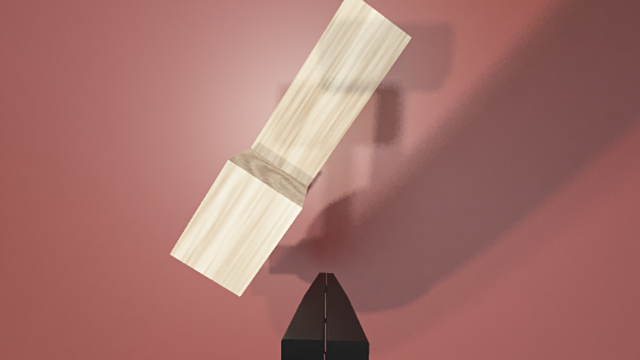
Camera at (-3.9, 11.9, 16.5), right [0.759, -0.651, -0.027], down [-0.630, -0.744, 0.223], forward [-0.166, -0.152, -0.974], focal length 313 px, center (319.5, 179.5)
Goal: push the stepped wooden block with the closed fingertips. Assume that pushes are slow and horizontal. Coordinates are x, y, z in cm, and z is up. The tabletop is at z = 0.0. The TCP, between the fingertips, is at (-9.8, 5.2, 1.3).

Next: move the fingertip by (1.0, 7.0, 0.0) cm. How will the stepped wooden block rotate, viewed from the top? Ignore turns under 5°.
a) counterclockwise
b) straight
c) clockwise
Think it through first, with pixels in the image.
The push goes from (326, 280) to (250, 170).
In the image, it goes mostly up.
The center of mass is at (277, 169).
The push's line passes left of the center of mass.
Pushing up, left of the center of mass, turns it clockwise.
Answer: c
